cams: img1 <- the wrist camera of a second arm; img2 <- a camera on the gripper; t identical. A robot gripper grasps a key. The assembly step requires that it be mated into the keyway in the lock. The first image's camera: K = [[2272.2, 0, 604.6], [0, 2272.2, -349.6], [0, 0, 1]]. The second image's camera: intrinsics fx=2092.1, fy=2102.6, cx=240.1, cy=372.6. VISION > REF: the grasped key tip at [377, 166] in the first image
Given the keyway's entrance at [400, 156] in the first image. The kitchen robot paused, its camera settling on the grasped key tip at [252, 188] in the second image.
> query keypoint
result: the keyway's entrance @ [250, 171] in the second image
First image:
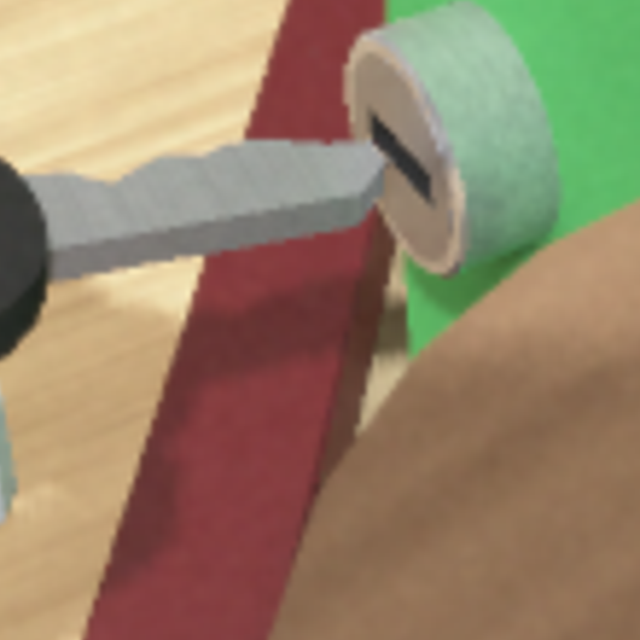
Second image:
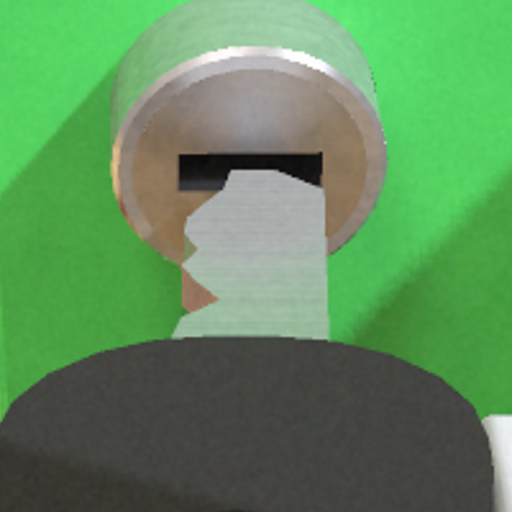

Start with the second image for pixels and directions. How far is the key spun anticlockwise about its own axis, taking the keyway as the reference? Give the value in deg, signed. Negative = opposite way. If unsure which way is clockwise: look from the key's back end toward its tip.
1
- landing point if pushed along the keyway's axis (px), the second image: [251, 172]
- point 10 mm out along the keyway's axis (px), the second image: [260, 264]
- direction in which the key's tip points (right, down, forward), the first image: [0.88, -0.05, 0.48]
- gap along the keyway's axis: 1.8 mm
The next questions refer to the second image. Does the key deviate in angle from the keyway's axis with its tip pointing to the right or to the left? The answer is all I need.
right
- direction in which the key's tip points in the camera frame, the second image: [0.02, -0.48, 0.88]
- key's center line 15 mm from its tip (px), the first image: [162, 204]
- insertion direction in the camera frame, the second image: [-0.06, -0.62, 0.78]
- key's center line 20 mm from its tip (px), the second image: [246, 337]
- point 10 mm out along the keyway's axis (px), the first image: [266, 209]
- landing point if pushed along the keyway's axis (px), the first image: [401, 157]
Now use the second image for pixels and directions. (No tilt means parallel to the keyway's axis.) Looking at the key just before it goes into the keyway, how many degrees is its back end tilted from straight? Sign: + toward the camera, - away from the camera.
+10°
